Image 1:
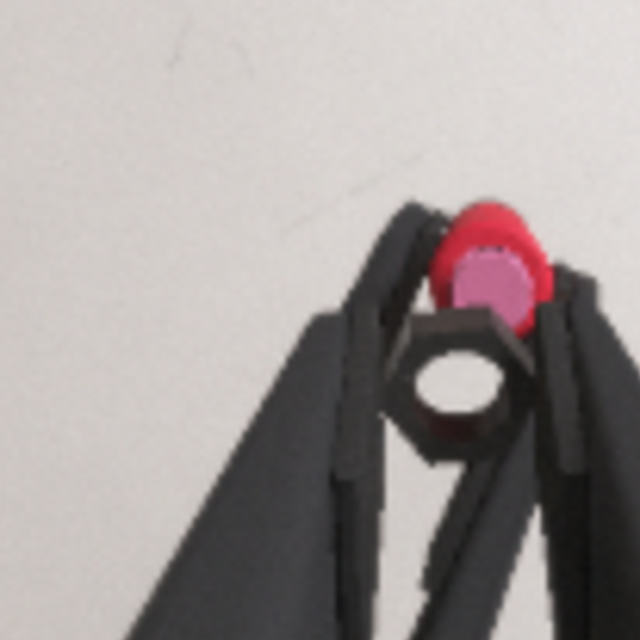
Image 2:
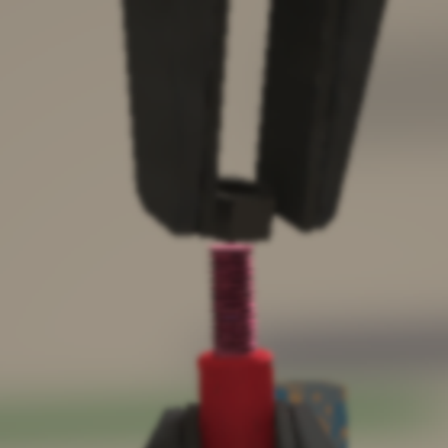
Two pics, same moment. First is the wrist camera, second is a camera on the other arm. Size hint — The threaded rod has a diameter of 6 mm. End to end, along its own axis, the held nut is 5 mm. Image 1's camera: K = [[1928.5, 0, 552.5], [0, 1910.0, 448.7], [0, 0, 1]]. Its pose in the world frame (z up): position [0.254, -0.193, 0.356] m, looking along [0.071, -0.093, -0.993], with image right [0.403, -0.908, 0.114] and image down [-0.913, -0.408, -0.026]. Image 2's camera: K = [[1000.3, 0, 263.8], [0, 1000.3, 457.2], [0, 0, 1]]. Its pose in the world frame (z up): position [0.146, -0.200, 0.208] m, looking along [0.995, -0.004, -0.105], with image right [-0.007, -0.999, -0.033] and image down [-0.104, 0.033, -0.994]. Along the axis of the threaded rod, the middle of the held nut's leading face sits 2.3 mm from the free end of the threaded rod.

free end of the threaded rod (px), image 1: [491, 294]
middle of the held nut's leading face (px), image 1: [458, 370]
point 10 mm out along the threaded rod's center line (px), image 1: [491, 304]
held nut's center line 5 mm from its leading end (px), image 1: [460, 397]
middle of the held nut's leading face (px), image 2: [229, 230]
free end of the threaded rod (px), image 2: [230, 246]
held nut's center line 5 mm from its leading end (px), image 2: [233, 188]
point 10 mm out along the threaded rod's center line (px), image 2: [227, 161]
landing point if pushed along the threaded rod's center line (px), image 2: [229, 250]
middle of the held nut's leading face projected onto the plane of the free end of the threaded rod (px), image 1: [458, 367]
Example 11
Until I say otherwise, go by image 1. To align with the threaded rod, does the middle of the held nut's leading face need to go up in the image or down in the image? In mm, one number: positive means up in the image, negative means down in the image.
5
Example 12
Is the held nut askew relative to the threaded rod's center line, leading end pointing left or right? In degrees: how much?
left, 2°
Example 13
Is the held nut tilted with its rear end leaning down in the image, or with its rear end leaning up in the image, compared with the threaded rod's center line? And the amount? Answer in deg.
down, 15°
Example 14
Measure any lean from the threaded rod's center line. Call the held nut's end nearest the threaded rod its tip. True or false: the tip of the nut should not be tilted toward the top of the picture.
True
